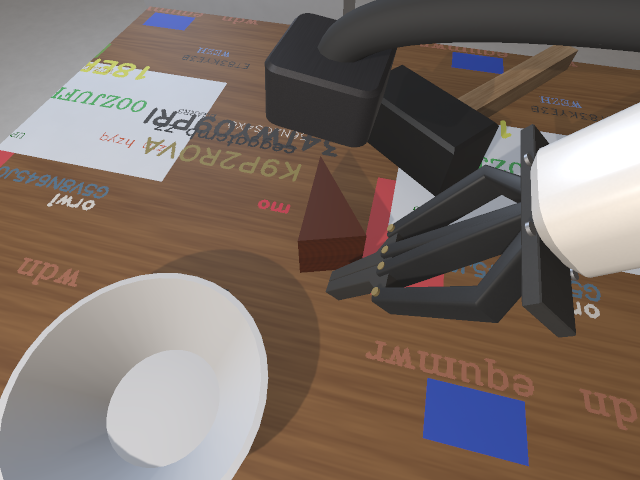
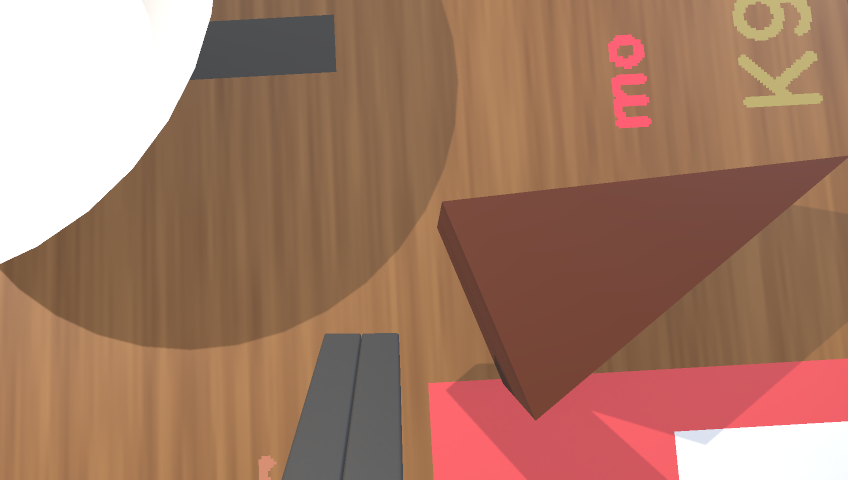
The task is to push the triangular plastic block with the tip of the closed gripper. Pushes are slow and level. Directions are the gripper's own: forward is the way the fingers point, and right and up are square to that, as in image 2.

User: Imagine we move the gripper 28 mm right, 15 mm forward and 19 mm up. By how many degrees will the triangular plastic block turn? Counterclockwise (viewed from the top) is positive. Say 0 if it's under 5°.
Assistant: -11

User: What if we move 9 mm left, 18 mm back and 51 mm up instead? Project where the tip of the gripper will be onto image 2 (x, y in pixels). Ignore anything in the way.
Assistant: (256, 169)

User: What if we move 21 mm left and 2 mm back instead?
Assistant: (259, 360)
